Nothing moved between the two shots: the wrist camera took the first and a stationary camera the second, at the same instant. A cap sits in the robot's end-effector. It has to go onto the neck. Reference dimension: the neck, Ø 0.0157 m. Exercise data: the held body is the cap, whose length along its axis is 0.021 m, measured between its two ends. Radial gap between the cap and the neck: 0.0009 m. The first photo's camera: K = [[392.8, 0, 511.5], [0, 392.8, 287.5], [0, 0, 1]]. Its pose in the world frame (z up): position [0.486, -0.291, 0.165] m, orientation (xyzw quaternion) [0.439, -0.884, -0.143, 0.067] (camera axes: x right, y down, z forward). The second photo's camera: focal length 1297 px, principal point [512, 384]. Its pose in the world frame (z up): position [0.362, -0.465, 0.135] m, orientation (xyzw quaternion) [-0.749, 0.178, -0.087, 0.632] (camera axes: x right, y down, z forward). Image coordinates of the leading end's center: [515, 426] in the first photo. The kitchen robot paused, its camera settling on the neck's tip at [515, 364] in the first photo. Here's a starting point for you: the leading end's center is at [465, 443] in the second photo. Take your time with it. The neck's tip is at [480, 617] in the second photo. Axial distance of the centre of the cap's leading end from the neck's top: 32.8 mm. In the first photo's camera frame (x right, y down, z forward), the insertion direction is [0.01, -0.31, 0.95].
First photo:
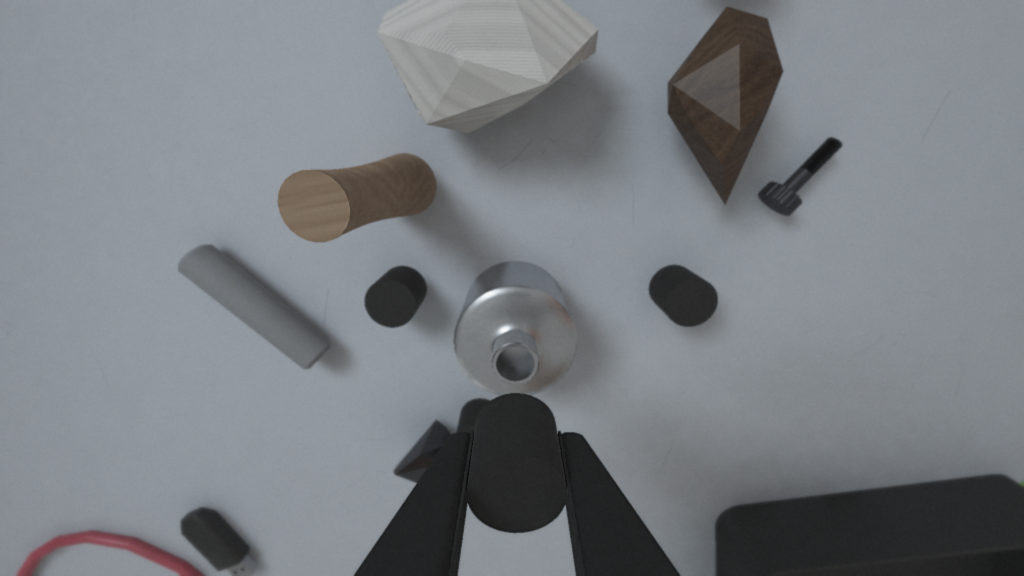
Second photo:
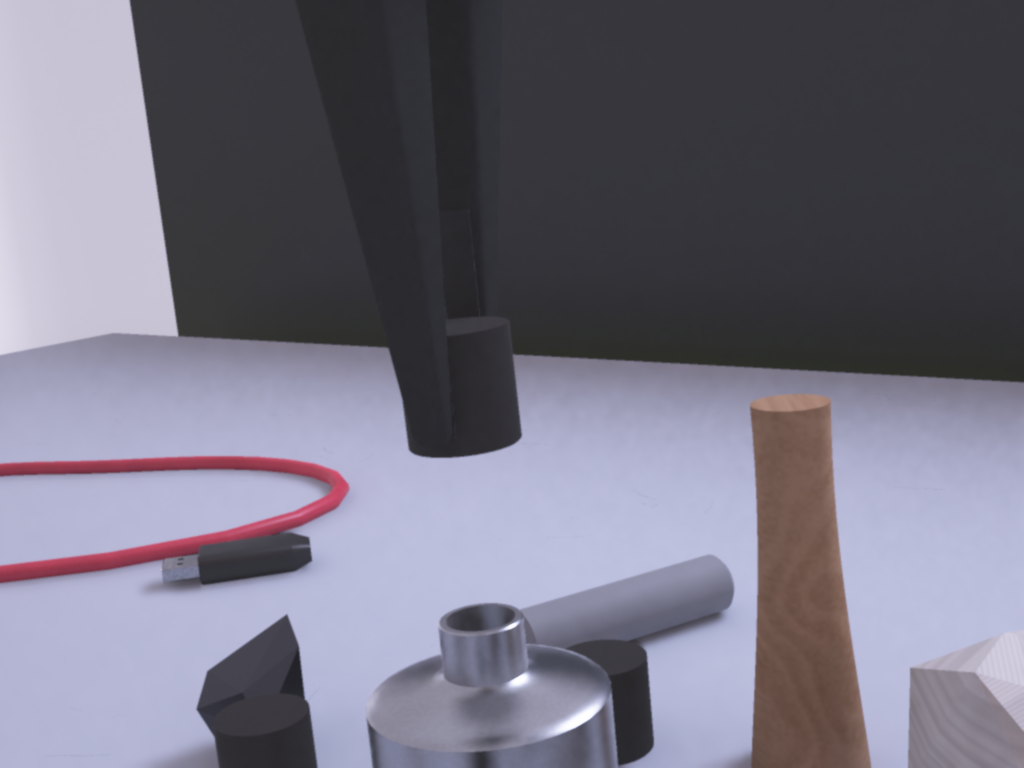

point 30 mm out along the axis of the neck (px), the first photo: [515, 422]
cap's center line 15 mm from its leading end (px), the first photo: [516, 472]
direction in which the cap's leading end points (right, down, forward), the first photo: [0.00, -0.32, 0.95]
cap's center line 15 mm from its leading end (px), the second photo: [455, 360]
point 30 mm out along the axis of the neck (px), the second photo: [463, 458]
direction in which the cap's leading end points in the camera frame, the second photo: [0.11, 0.98, 0.19]
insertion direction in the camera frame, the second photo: [0.10, 0.98, 0.19]
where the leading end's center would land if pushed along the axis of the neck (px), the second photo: [483, 618]
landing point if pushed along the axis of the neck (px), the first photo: [515, 362]
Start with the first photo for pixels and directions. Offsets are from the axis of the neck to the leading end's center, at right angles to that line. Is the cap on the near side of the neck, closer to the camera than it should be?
Yes
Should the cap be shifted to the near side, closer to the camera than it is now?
No
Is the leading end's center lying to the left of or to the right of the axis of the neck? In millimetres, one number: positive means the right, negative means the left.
0.1
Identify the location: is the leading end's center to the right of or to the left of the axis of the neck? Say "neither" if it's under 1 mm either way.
neither
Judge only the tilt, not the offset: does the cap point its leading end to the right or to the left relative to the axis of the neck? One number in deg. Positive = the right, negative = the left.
-1
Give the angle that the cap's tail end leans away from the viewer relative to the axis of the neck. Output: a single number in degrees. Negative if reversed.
1
